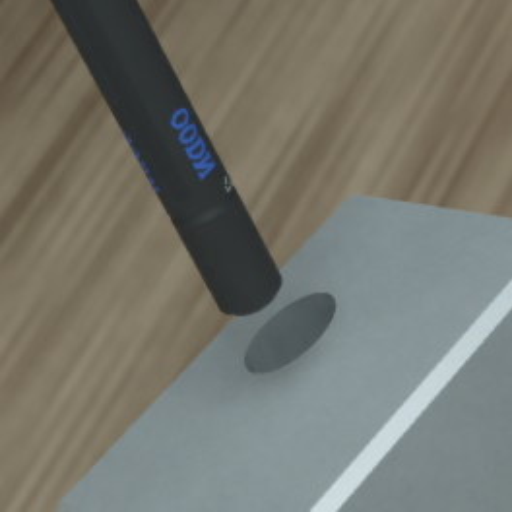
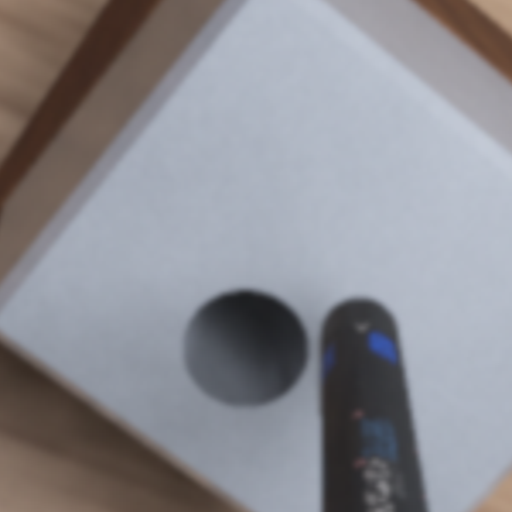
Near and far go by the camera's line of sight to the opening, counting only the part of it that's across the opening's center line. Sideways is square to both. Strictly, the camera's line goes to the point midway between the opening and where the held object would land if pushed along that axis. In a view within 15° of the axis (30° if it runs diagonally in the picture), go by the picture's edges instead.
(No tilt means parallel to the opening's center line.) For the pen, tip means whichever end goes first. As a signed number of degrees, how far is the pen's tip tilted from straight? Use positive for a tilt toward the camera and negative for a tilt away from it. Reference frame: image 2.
-11°
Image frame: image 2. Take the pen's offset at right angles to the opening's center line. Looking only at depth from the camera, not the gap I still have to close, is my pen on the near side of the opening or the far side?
It's on the near side.
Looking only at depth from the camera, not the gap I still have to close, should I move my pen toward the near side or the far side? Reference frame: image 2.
Toward the far side.
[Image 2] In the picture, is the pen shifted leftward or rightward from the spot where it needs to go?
It's shifted rightward.
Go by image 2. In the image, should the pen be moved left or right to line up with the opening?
Left
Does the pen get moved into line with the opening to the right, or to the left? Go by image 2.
left
